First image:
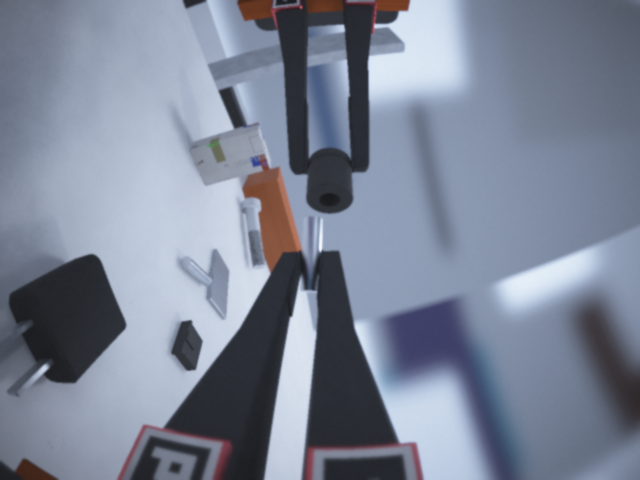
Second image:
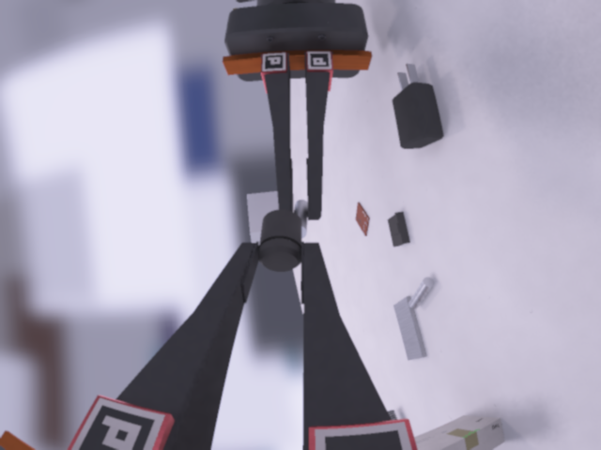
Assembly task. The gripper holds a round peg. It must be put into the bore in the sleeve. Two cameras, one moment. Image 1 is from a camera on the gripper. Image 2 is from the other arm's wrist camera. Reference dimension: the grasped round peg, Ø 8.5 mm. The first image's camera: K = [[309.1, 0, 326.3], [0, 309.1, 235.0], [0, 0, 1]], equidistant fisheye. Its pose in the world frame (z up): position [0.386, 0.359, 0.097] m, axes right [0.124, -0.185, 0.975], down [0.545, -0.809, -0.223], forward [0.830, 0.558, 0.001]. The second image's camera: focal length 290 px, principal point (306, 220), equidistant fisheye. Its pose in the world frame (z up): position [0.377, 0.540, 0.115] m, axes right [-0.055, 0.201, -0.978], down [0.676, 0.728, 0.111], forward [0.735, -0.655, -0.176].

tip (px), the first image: (312, 219)
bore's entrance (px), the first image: (329, 200)
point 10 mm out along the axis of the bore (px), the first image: (329, 219)
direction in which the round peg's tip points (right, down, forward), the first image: [0.03, -0.96, 0.27]
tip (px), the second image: (298, 232)
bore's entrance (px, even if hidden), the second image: (282, 222)
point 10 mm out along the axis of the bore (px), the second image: (283, 208)
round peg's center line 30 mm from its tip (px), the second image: (301, 206)
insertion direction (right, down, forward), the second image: [0.01, 0.74, -0.68]
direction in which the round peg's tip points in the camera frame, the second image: [-0.03, 0.50, -0.87]
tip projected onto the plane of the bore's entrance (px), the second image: (298, 235)
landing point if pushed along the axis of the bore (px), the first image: (313, 215)
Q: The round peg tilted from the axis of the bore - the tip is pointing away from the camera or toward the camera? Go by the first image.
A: toward
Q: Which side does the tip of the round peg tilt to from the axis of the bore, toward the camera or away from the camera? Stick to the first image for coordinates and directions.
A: toward
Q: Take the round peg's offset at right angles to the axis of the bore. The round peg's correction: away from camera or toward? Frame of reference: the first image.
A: Toward the camera.
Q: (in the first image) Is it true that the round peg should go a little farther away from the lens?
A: No
